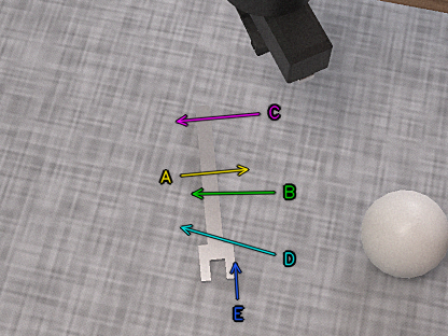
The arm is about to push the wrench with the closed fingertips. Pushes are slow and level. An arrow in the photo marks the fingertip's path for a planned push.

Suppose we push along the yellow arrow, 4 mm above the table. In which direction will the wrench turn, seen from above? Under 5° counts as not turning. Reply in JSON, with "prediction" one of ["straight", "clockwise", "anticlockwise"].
{"prediction": "clockwise"}
